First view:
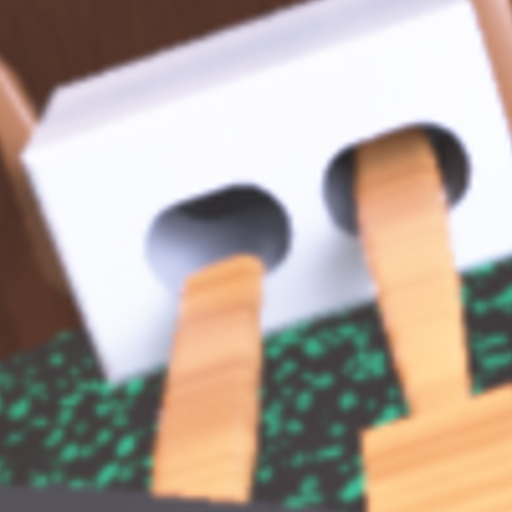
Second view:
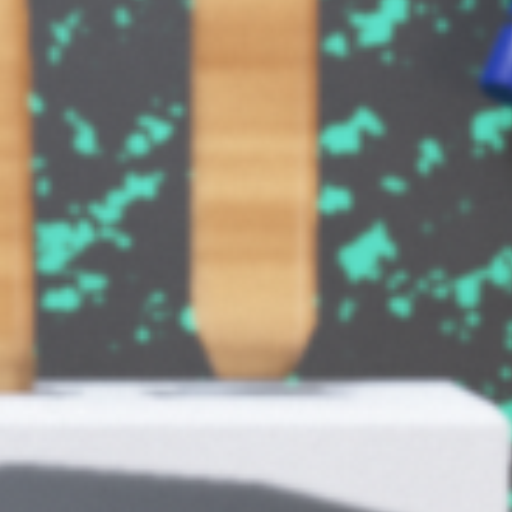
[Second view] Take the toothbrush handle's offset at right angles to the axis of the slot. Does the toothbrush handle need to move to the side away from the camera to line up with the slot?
No
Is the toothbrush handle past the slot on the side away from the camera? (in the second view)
Yes
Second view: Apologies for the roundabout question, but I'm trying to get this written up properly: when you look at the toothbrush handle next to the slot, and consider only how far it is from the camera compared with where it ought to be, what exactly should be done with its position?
Move it closer to the camera
